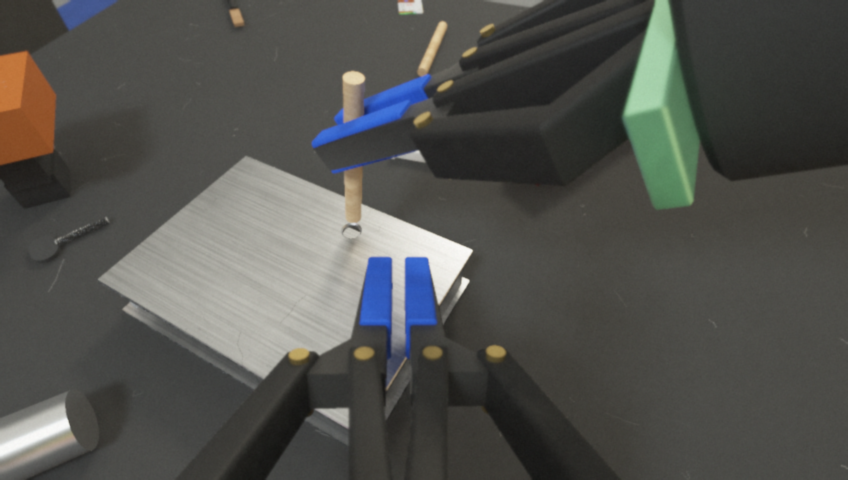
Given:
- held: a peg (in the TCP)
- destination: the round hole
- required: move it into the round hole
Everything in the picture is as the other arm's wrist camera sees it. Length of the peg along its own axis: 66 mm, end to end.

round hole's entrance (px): (351, 230)
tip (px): (353, 217)
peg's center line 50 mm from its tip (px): (353, 119)
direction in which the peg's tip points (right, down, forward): [-0.12, 0.61, 0.78]
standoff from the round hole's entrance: 7.6 mm
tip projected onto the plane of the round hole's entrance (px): (355, 229)
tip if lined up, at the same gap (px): (349, 218)

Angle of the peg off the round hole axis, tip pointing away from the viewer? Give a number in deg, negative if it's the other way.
+3

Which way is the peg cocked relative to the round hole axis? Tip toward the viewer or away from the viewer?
away

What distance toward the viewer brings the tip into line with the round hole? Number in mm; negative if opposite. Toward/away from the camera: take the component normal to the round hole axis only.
+0.3
